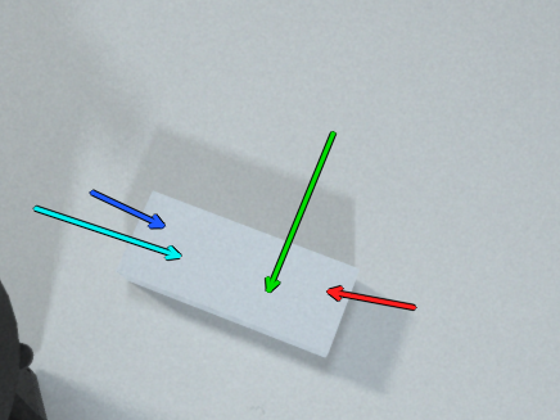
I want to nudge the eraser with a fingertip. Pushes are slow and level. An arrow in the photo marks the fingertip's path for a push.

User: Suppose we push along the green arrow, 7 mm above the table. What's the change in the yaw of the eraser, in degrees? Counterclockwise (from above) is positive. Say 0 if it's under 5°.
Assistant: -32
